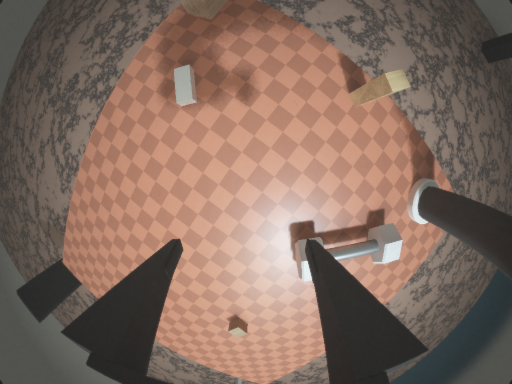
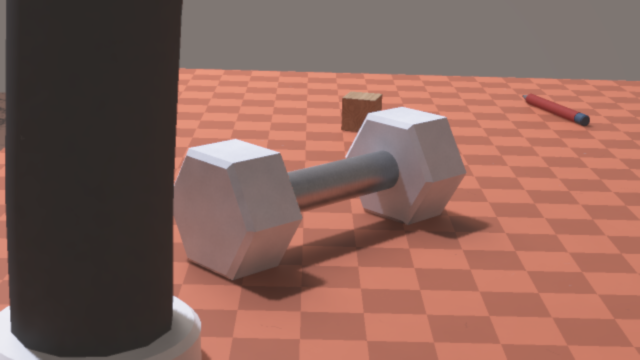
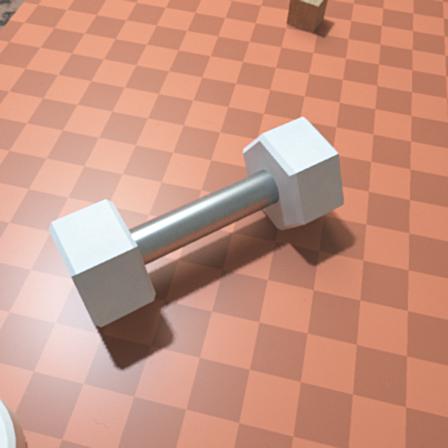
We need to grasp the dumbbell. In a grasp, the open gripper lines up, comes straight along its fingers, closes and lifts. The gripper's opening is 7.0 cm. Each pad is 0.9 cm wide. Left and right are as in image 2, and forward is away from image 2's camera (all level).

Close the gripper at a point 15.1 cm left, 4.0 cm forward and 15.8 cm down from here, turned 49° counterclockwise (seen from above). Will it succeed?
No
